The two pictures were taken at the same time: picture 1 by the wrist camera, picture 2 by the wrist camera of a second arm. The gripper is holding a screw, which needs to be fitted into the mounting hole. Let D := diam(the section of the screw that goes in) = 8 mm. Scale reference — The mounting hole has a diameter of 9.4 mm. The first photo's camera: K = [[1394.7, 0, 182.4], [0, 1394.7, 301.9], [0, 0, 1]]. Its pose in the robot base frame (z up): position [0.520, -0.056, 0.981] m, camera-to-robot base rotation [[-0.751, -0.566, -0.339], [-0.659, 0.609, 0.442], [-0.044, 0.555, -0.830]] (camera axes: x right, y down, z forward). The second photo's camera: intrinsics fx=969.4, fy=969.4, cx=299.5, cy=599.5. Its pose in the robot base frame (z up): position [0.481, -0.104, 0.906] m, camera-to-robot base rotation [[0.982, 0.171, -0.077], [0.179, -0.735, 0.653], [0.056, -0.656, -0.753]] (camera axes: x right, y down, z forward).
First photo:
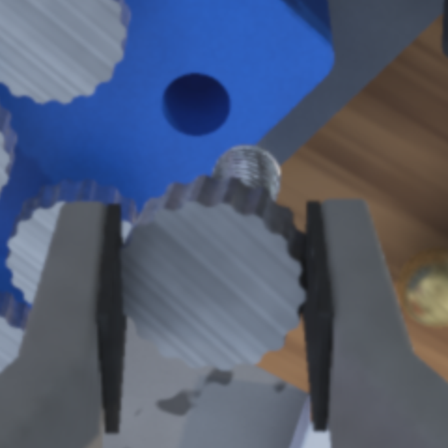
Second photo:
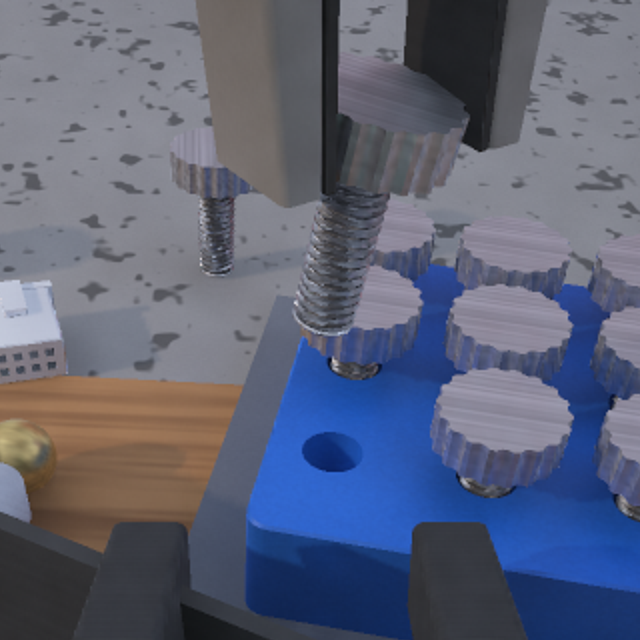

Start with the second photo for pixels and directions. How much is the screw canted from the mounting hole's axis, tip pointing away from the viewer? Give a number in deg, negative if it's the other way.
-1
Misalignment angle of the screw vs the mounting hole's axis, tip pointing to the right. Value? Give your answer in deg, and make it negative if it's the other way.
-9
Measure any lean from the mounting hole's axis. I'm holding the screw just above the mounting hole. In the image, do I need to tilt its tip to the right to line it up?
Yes
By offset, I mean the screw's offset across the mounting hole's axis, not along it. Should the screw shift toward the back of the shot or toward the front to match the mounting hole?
Toward the back
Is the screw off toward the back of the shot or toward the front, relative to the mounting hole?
Toward the front
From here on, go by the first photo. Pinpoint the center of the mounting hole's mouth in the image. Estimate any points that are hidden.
[196, 105]
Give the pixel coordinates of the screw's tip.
[248, 174]
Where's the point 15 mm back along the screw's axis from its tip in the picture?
[228, 232]
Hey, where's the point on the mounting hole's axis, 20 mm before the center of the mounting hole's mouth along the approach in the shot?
[190, 176]
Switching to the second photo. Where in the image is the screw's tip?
[322, 320]
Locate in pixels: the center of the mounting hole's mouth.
[332, 451]
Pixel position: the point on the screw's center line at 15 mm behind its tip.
[351, 206]
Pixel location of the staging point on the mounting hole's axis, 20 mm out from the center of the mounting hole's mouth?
[344, 338]
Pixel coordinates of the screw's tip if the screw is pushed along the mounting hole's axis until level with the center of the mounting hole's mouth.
[308, 484]
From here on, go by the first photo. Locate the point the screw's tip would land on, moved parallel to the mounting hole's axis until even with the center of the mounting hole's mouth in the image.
[249, 74]
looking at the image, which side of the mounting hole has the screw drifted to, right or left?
right
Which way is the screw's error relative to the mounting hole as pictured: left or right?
Right
